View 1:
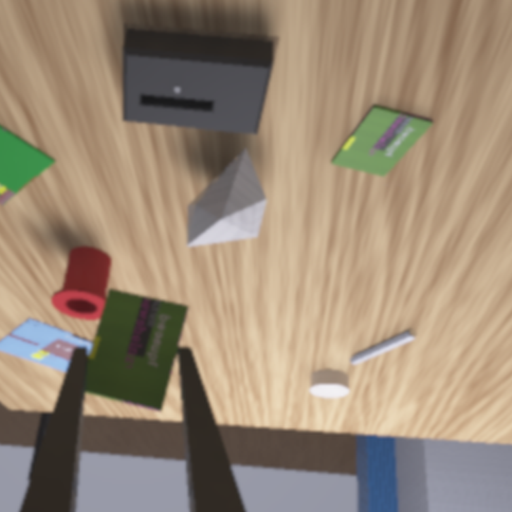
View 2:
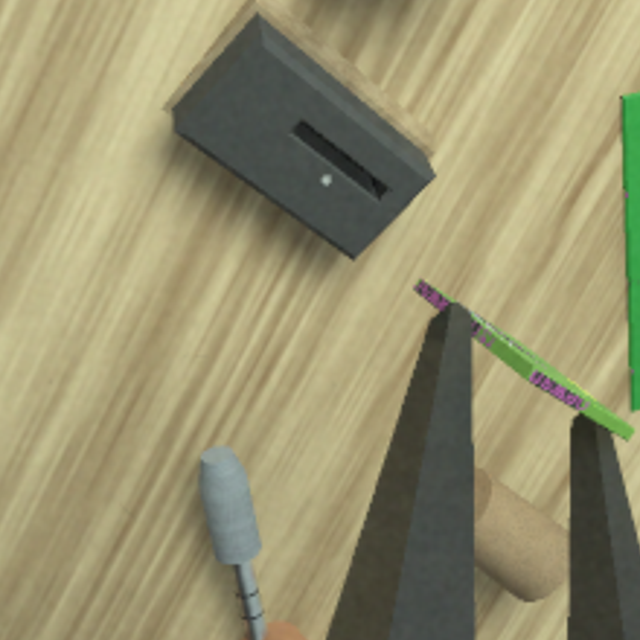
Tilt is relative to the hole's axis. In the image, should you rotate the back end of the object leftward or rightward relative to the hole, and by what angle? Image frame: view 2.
Leftward, 17.7°
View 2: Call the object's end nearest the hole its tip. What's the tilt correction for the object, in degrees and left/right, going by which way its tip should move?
17.7° right
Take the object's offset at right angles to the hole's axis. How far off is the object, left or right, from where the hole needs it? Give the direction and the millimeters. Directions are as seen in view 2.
11.4 mm right
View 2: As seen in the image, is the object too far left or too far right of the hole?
Too far right
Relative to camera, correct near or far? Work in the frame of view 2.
Far
